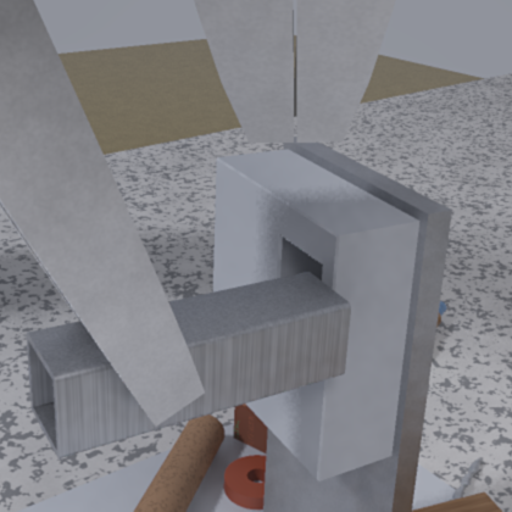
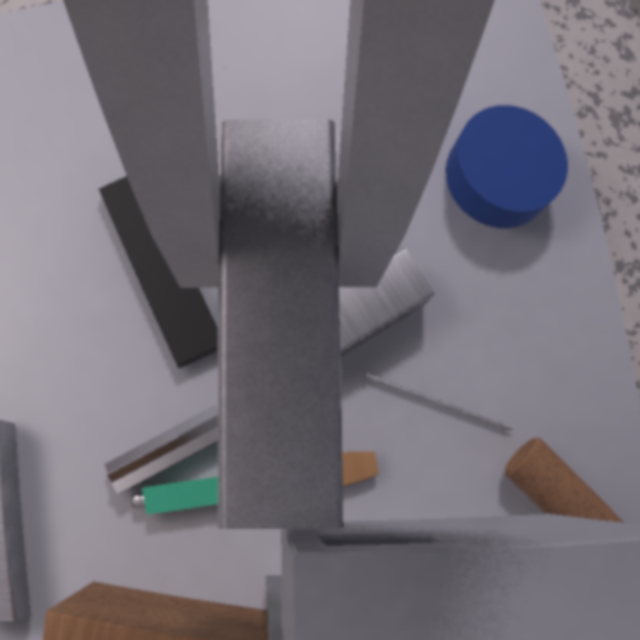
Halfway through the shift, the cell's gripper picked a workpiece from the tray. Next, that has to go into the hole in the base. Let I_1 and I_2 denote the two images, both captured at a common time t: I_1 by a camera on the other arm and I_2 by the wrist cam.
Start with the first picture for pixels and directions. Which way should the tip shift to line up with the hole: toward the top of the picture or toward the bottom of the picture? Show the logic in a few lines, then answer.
Tip at (325, 322), hole at (297, 286)
Gap along the axis ≈ 2.5 mm
Pushed straight in, it lands at (333, 320)
Its miss has a component of 40.8 px toward the bottom of the picture
Scale that way ≈ 3.92 px/mm
Offset = 40.8 / 3.92 = 10.4 mm
So: up
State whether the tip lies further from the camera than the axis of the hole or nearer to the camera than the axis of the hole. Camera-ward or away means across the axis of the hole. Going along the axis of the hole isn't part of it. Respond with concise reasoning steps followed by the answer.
The first picture: tip at (325, 322), hole at (297, 286)
The second picture: tip at (280, 525), hole at (384, 538)
Let g be the gap along the axis, d the offset away from the first picture's camera, and s the offset downward in the first picture
s ≈ 10.4 mm
In the first picture it looks -4.9 mm out along the axis: 0.87 g + 0.49 d - 0.01 s = -4.9
In the second picture it looks -17.6 mm across the axis (right is positive): 0.76 d - 0.65 s = -17.6
Solving: g = 2.5 mm, d = -14.3 mm
So: nearer
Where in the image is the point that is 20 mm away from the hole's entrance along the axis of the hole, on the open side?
(229, 301)
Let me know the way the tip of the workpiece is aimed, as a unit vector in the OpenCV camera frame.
[0.84, -0.16, 0.52]
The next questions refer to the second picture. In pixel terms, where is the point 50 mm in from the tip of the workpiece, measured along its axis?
(278, 241)
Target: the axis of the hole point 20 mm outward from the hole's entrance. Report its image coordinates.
(383, 422)
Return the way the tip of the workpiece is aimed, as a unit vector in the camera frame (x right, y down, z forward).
[0.01, 0.99, -0.15]
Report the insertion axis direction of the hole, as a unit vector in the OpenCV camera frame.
[0.01, 0.99, -0.14]
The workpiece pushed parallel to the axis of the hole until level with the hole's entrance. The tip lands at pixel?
(281, 539)
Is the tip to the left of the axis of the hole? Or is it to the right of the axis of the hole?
left
